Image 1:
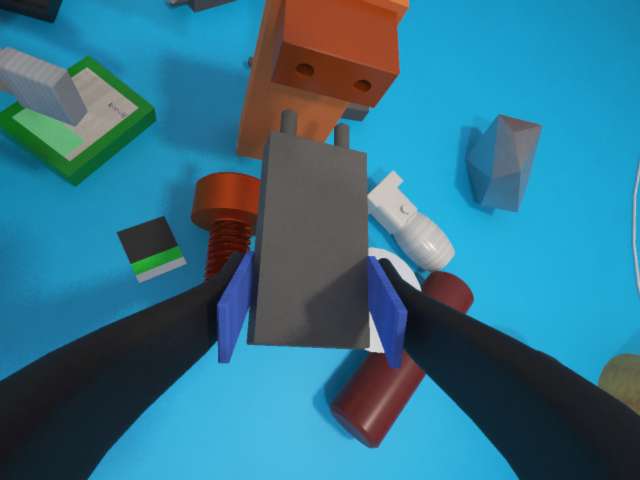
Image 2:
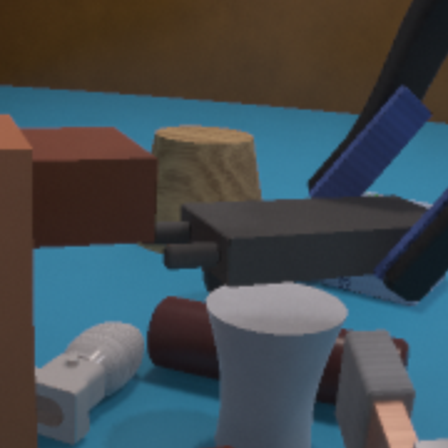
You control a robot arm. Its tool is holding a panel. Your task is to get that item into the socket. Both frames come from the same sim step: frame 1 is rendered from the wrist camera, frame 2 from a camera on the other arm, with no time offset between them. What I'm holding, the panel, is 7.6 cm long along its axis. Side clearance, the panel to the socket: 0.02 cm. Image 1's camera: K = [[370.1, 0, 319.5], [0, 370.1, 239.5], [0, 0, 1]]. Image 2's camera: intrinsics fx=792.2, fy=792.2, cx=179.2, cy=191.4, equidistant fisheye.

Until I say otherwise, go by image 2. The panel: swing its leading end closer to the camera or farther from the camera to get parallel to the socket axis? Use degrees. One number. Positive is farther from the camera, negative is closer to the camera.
0
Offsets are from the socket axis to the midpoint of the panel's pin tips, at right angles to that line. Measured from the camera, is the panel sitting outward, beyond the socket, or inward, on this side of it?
Outward
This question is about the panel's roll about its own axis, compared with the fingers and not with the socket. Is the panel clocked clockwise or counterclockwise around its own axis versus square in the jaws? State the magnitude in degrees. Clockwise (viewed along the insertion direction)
Clockwise, 18°
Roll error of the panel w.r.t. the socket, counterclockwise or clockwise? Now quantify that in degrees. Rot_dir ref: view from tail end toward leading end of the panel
Clockwise, 2°
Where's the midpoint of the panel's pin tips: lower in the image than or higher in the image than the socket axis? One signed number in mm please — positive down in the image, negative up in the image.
15.0
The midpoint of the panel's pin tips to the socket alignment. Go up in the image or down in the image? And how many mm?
Up, 15.0 mm
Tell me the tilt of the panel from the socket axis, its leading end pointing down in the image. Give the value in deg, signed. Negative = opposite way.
0
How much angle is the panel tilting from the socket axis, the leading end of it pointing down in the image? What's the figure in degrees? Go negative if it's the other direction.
0
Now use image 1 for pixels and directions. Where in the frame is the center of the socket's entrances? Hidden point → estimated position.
(333, 78)
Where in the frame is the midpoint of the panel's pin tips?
(316, 120)
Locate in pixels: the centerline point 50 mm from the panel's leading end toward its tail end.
(311, 258)
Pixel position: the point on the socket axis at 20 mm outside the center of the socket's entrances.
(333, 133)
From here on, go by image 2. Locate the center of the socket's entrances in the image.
(133, 179)
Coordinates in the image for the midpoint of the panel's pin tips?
(153, 245)
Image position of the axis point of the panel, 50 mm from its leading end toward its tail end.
(344, 233)
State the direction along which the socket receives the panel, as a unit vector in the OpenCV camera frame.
[-0.95, 0.03, -0.31]
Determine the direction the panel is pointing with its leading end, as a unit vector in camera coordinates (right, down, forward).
[-0.95, 0.03, -0.31]
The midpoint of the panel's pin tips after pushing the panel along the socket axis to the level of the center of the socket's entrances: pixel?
(132, 246)
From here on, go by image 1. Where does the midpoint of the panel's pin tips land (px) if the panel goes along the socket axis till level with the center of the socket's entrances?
(316, 108)
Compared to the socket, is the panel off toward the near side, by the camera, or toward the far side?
Toward the far side, 14.5 mm.
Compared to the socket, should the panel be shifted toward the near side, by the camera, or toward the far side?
Toward the near side, 14.5 mm.
